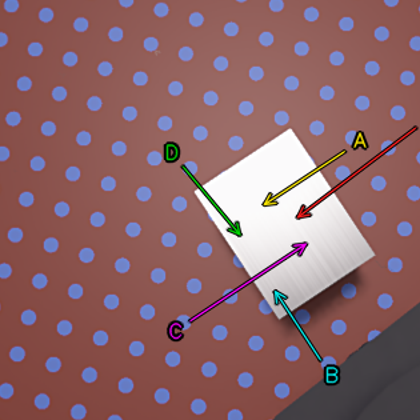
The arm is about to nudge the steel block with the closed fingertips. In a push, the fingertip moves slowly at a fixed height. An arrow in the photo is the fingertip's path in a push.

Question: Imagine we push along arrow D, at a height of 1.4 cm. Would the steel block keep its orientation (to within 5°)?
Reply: No
